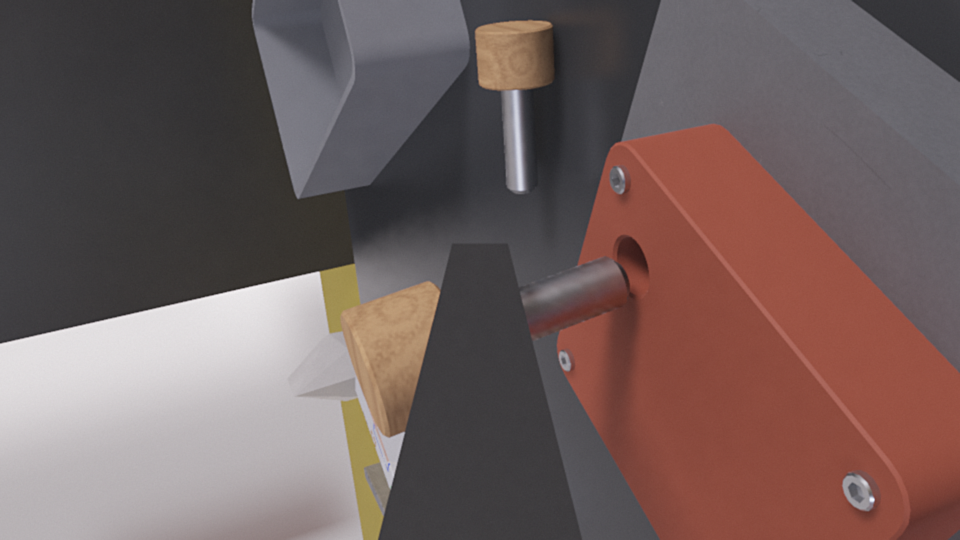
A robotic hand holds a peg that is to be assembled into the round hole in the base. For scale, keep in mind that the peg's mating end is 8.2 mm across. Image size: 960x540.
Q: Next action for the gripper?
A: Swing the peg's tail end 5° up in the image and 4° towards the camera, pivoting on its tip. Move the peg 1.3 mm up in the image and 1.3 mm towards the camera. Then guide it straight in.
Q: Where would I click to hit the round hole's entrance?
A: (630, 267)
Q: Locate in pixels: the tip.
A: (620, 278)
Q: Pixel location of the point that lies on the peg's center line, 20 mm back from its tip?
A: (503, 322)
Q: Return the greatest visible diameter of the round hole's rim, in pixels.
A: 61
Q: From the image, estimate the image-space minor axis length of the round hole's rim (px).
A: 30
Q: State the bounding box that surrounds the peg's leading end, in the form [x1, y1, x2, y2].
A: [611, 262, 630, 295]
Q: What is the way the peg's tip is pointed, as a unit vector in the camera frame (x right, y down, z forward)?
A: [0.91, -0.32, 0.27]
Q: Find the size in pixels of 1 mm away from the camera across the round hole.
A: 3.3
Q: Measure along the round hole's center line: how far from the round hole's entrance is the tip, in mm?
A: 1.4 mm
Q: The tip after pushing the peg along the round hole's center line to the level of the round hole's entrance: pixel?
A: (628, 276)
